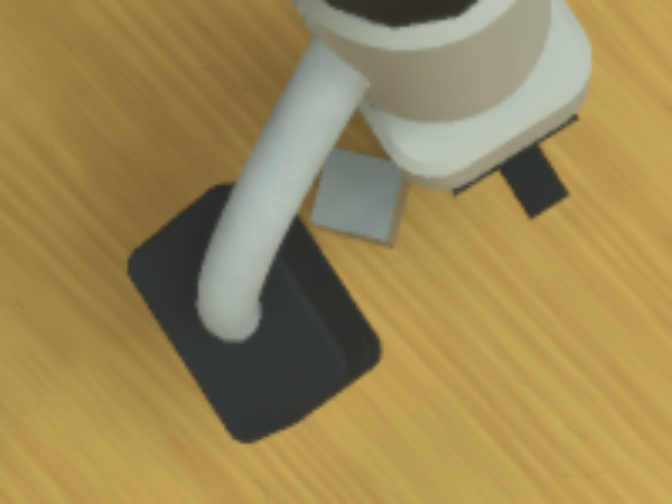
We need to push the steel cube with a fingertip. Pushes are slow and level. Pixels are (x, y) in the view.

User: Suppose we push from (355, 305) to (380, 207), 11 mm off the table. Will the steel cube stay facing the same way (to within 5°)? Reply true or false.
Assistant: false
